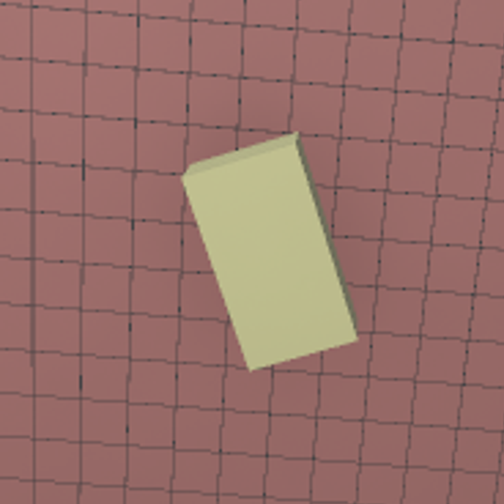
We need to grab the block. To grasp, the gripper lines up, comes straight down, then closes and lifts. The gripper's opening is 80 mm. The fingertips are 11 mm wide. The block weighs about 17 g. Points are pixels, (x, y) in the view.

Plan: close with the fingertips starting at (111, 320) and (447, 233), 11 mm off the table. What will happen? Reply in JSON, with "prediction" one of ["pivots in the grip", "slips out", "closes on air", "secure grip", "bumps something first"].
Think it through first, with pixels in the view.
Way in: clear.
The fingers overlap it by 4 mm from their tips.
Width at the pads: 25 mm
Once gripped, the pads press on it head-on.
Weight: about 17 g
Center of mass: (273, 251), 5 mm horizontally from the middle of where it's gripped
The pads can hold that.
Answer: {"prediction": "secure grip"}
